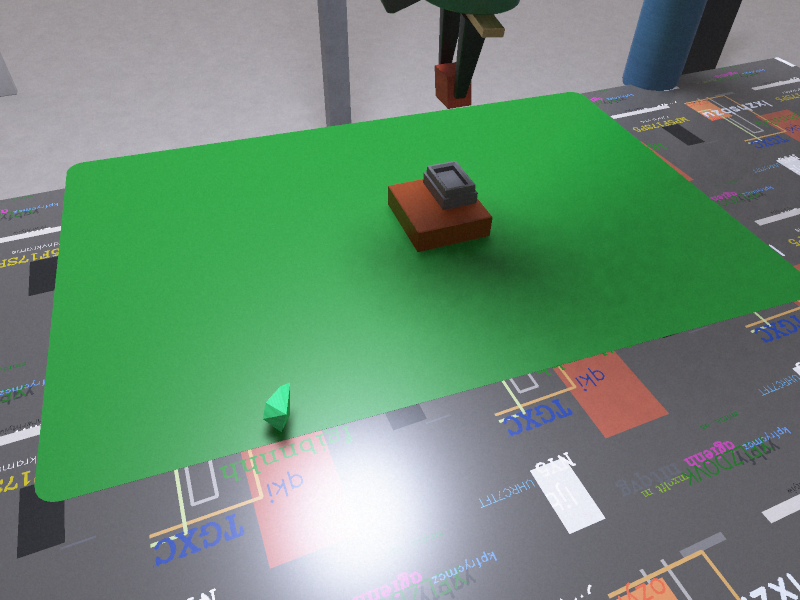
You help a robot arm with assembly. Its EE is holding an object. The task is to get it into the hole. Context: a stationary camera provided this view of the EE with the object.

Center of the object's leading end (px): [452, 100]
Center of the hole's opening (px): [450, 174]
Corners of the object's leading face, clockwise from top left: [435, 96], [457, 92], [471, 105], [447, 109]
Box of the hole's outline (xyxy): [433, 163, 469, 186]
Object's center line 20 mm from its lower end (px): [452, 75]
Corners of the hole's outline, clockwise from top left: [433, 167], [453, 163], [469, 182], [448, 186]
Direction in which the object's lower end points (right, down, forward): [0.07, 0.79, 0.61]
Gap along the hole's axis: 69 mm
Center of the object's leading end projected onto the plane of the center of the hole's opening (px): [446, 175]

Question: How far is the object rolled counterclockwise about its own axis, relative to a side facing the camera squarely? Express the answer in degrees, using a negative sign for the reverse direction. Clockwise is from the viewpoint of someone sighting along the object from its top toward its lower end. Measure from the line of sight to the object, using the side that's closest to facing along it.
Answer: +18

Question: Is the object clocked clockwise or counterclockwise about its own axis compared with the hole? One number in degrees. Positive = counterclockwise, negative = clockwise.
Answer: -6

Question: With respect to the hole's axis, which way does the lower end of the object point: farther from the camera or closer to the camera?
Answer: Closer

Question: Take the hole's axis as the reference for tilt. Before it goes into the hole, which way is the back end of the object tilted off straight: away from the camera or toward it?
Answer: The back end is tilted 6° away from the camera.

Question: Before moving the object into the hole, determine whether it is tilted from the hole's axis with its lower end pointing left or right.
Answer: Right

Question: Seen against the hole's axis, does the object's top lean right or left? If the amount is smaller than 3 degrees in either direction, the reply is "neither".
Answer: Left

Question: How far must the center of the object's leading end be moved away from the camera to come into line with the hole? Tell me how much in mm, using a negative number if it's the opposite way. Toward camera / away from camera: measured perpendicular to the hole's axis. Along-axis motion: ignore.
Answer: +2
